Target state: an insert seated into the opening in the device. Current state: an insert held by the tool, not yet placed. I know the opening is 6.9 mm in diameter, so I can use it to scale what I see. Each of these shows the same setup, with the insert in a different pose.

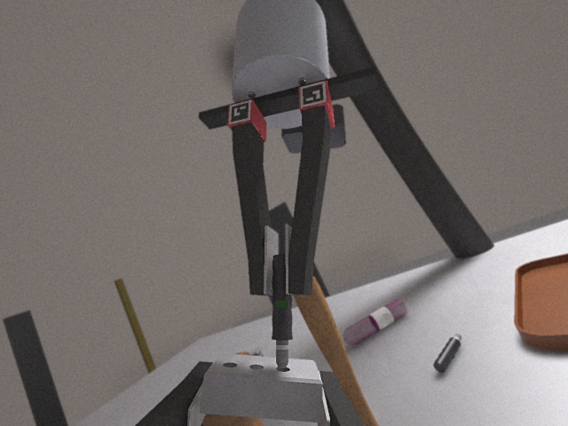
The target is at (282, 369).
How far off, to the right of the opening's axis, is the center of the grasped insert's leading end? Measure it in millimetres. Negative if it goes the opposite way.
-0.4

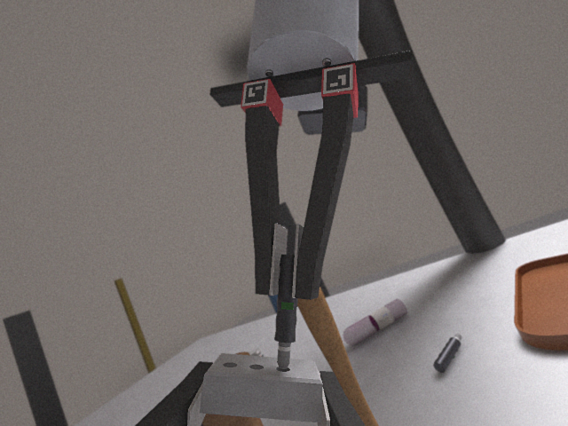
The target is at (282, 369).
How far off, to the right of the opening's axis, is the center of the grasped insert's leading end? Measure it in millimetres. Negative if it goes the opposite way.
0.0

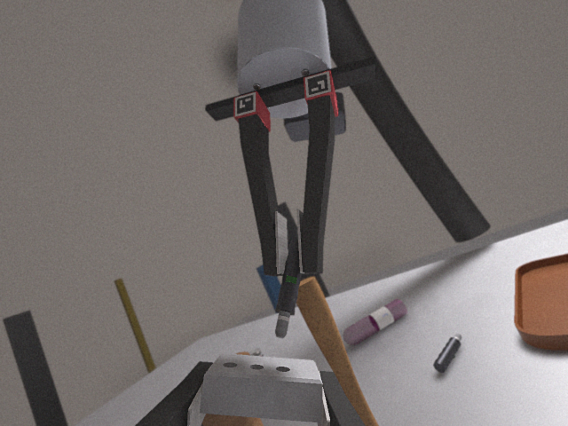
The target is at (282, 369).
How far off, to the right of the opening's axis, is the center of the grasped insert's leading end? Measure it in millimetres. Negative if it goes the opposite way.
-2.6

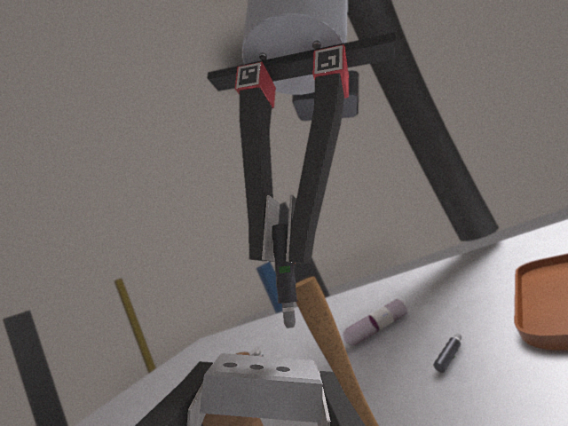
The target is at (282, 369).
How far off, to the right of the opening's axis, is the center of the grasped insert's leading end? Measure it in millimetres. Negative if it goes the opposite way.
2.3

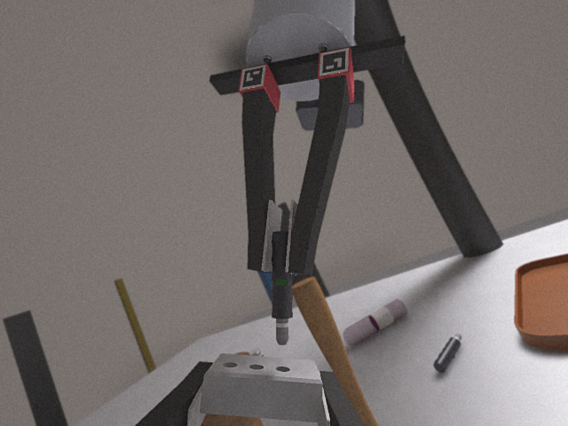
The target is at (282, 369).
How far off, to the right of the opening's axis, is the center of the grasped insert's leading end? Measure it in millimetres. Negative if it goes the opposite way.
-1.1

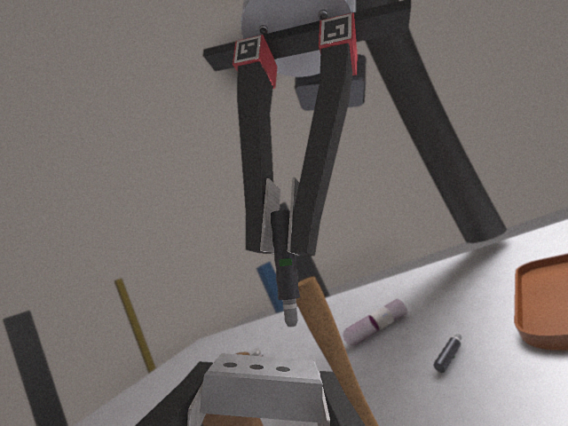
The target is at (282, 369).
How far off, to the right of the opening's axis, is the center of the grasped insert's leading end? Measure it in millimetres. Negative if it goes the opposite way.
2.9

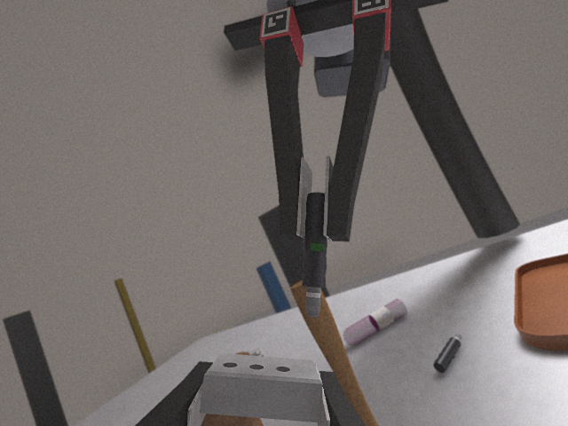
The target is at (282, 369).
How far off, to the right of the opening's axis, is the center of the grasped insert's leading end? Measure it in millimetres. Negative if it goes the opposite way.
11.8

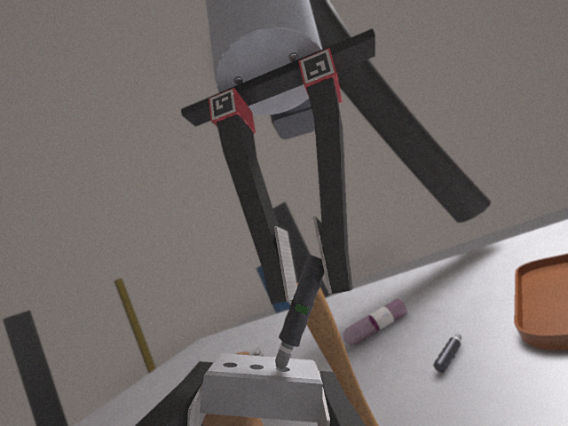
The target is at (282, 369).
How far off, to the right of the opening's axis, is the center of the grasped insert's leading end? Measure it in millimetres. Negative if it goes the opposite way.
-1.7
